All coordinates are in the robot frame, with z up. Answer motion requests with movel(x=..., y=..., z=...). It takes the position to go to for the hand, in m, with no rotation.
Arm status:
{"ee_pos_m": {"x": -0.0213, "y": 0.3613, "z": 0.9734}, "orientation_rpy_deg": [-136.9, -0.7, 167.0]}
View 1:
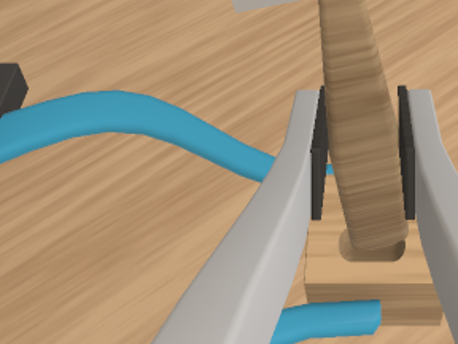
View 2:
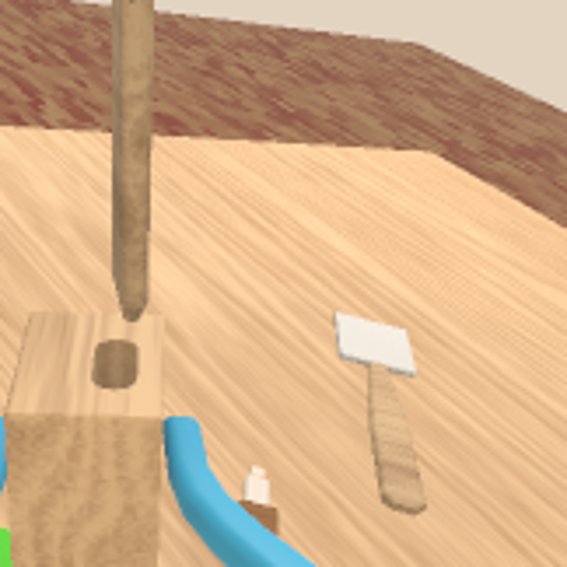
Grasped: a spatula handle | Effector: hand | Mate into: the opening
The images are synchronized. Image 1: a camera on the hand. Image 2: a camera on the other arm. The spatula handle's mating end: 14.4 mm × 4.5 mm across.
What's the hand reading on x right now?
-0.0213
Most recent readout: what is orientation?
[-136.9, -0.7, 167.0]
